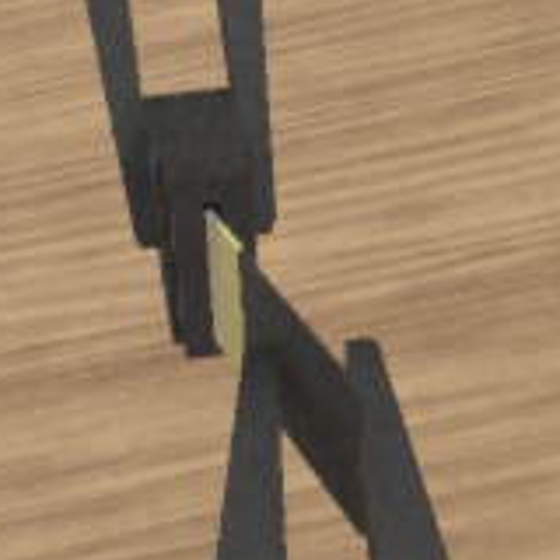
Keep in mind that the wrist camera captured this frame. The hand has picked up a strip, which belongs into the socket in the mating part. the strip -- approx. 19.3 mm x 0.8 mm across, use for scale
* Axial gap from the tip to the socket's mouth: 14 mm
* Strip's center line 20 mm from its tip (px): (279, 361)
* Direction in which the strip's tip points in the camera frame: [-0.43, -0.48, 0.77]
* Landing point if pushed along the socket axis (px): (199, 223)

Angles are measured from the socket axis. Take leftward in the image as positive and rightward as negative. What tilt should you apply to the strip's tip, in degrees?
-14°

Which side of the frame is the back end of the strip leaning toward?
Right
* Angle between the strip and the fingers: 23 degrees

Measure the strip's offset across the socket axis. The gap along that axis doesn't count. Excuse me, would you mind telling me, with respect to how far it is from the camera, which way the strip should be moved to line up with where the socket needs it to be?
Farther from the camera

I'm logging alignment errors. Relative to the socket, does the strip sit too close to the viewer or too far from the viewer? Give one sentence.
It sits too close to the viewer.
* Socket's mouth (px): (216, 270)
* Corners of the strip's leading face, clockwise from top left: (205, 211), (211, 210), (220, 337), (214, 339)
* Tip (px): (213, 276)

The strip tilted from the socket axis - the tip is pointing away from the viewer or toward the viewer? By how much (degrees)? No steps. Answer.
Toward, 4 degrees

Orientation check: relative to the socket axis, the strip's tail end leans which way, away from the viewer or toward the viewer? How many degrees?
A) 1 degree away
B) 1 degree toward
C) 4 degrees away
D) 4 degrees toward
C
